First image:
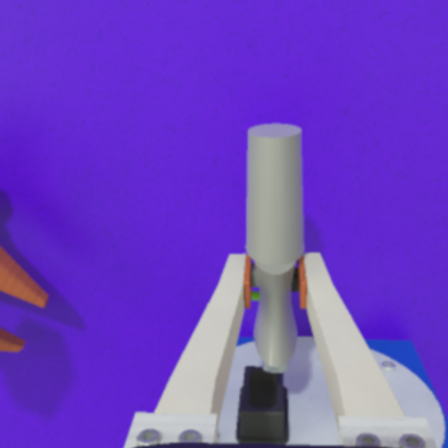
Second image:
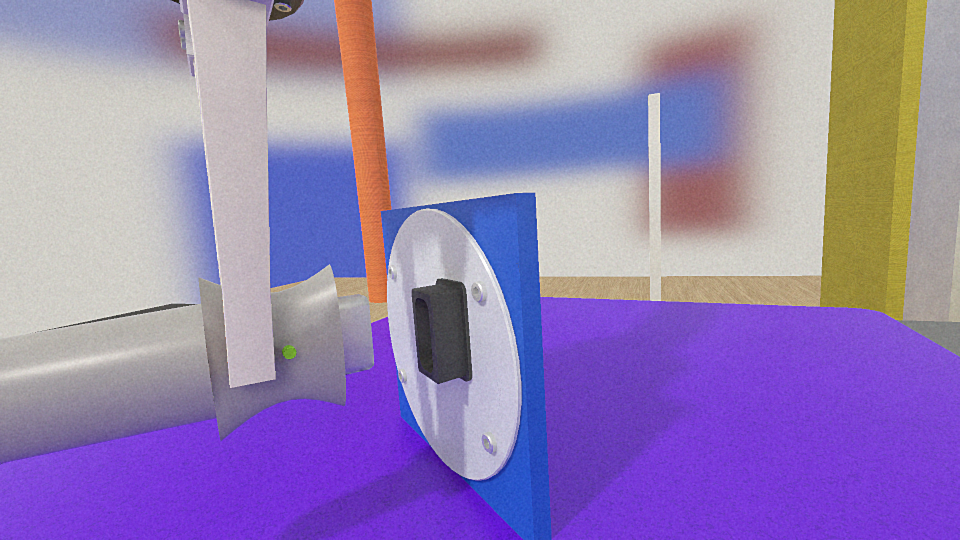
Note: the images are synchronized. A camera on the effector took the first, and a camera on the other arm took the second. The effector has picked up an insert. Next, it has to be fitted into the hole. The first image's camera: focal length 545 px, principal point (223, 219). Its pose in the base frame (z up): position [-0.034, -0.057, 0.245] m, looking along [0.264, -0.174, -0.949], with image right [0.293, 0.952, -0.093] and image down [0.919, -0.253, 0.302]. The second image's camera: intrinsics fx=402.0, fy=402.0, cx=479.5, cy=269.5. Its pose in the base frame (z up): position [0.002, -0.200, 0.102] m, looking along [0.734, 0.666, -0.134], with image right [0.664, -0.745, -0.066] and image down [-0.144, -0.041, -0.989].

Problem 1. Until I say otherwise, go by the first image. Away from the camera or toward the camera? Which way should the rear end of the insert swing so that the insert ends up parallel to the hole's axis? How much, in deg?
Away, 1°

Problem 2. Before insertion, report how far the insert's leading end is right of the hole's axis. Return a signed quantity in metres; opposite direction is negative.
0.005

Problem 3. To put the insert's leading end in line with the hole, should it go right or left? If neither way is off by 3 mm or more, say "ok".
Left

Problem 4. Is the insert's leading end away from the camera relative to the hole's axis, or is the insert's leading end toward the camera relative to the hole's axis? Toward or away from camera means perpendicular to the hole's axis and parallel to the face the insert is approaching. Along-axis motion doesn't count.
Toward
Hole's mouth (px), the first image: (262, 387)
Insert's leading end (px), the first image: (275, 354)
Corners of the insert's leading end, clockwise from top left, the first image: (263, 337), (286, 338), (288, 372), (262, 372)
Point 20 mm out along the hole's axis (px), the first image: (262, 342)
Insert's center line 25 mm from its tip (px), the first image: (275, 293)
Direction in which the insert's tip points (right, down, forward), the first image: [0.03, 0.95, 0.32]
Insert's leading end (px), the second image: (367, 330)
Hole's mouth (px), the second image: (423, 335)
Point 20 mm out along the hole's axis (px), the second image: (365, 349)
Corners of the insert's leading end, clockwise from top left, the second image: (360, 294), (368, 297), (374, 368), (366, 361)
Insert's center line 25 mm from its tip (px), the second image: (282, 347)
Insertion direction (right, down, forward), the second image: [0.84, -0.13, 0.53]
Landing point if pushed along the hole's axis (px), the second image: (416, 320)
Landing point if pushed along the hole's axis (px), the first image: (275, 394)
